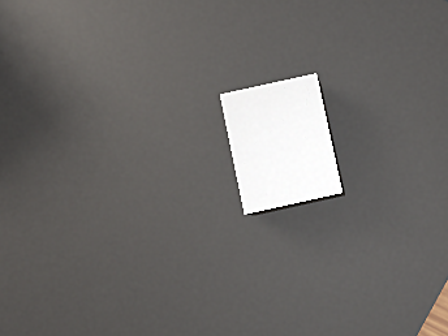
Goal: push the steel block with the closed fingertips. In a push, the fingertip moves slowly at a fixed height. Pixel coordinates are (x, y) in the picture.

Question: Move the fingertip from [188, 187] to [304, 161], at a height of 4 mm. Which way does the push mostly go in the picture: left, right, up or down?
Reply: right

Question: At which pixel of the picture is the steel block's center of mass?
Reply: [284, 146]

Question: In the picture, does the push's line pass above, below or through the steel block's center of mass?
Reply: Below it

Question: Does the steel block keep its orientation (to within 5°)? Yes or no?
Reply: No
